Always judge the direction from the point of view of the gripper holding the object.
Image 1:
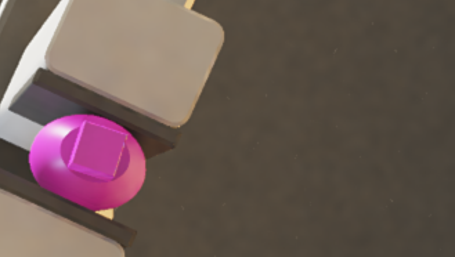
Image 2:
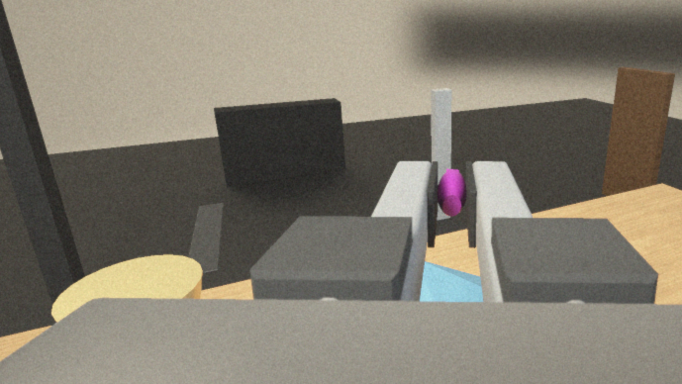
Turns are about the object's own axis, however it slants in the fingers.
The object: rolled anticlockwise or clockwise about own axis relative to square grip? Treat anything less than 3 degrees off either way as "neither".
clockwise
